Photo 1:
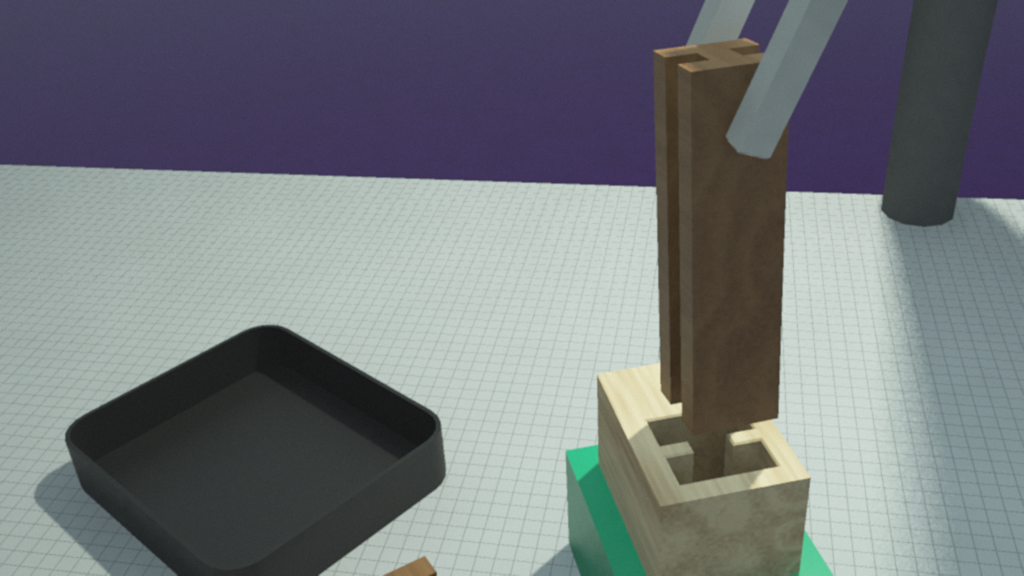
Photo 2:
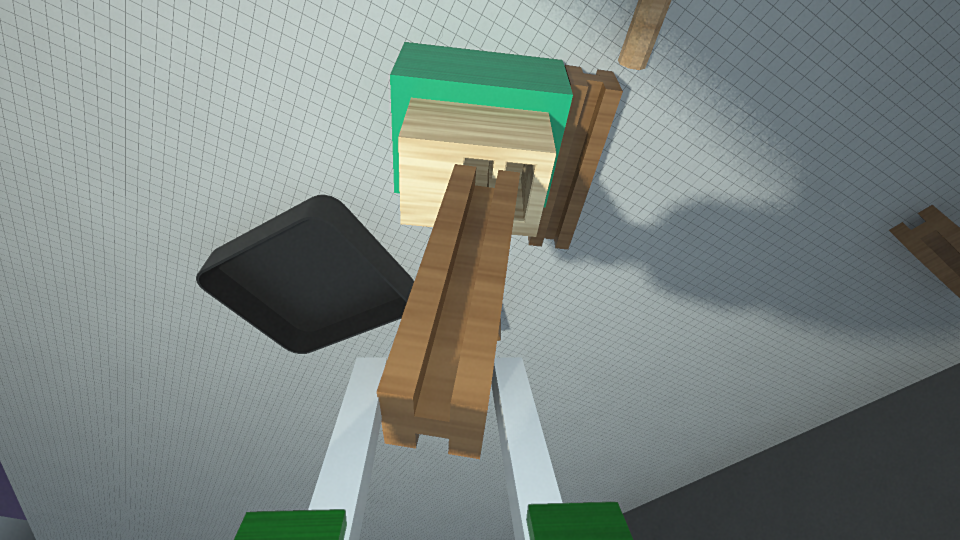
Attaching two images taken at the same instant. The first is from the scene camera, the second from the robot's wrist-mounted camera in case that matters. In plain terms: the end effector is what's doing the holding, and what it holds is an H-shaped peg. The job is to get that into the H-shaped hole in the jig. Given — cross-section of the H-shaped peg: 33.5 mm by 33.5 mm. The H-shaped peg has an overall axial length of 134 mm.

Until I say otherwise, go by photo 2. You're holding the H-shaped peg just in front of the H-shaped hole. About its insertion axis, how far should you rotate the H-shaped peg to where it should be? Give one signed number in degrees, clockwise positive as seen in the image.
+2°
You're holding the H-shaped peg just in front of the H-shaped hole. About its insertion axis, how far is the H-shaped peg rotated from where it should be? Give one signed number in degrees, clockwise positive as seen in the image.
-2°
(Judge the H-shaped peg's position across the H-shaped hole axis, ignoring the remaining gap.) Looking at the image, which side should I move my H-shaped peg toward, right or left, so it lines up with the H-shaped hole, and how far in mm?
Right, 6 mm
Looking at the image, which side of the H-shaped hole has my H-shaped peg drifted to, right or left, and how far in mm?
Left, 6 mm
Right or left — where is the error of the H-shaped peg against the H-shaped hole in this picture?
Left
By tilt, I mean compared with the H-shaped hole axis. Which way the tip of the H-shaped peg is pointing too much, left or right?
It points too much to the right.
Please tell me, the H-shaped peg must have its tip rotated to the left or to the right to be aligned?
To the left.
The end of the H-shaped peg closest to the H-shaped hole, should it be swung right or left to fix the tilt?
It should be swung left.
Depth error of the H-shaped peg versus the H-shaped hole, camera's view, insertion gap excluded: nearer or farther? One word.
nearer
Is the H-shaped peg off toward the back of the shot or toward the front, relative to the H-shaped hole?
Toward the front
